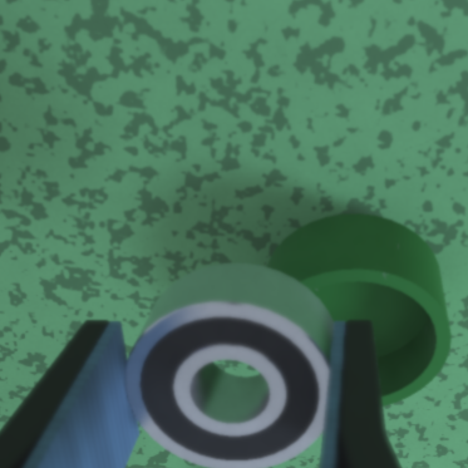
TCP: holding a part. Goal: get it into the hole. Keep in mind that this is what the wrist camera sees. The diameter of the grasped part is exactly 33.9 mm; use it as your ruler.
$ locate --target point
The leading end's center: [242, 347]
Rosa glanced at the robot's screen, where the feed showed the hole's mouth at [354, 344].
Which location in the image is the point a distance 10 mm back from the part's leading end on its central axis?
[232, 384]
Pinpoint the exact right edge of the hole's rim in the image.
[435, 348]
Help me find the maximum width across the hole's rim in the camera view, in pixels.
165 px
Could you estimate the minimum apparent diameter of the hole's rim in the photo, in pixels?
119 px
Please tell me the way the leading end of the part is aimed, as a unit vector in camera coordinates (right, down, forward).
[0.00, -0.39, 0.92]
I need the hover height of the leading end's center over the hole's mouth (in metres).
0.0176 m
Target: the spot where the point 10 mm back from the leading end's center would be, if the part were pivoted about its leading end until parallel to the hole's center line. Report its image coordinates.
[235, 391]
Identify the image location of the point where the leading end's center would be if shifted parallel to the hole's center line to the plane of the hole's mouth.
[253, 281]
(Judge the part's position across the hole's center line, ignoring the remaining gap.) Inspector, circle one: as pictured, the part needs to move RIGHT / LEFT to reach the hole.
Right
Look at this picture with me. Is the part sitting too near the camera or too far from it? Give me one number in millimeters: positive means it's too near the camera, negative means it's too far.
+15.9 mm
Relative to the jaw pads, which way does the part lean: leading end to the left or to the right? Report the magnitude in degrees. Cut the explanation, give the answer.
0 deg
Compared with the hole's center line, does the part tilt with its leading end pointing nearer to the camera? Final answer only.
No
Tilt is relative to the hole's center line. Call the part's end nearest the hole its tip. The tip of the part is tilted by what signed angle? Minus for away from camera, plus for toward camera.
-9°
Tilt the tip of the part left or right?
Left
